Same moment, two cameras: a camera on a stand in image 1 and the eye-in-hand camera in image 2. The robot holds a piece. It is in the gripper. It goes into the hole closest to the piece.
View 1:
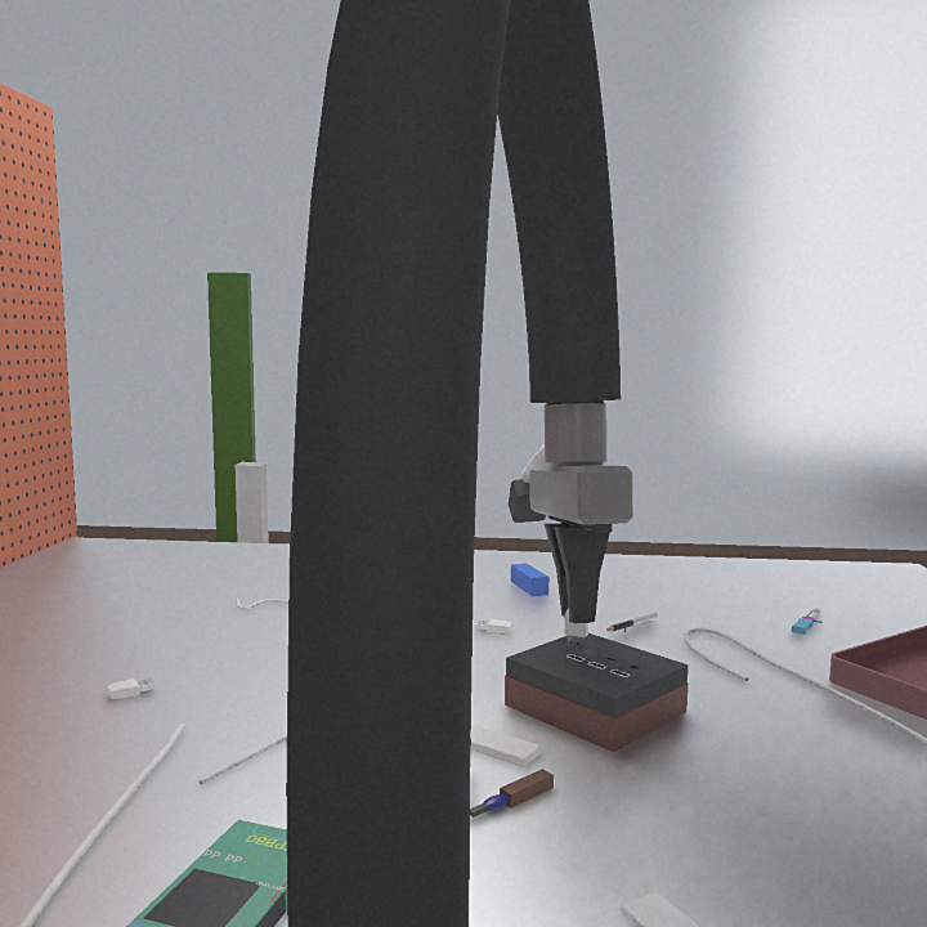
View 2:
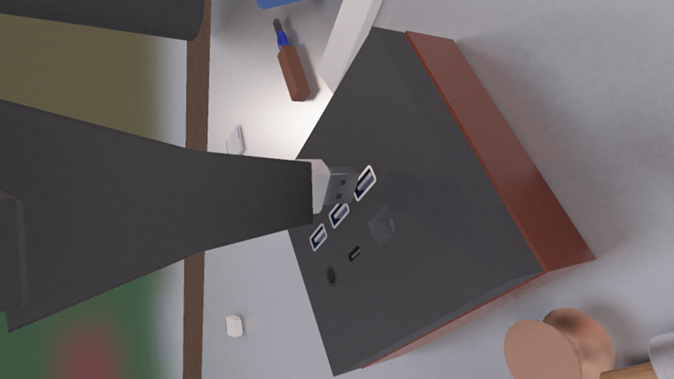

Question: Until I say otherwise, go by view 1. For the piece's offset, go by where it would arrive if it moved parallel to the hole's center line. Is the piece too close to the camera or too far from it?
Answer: Too far

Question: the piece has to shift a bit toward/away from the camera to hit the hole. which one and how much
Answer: toward, 2.3 mm

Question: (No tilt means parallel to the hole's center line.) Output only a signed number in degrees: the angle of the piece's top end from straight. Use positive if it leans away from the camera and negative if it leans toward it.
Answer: -4

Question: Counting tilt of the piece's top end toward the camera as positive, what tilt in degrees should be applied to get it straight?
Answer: -4°

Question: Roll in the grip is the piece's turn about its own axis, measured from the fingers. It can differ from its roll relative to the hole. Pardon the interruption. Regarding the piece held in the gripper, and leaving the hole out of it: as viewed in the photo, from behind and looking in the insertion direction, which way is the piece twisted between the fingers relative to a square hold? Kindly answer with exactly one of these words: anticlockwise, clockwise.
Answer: clockwise

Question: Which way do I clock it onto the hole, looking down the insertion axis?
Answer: Clockwise
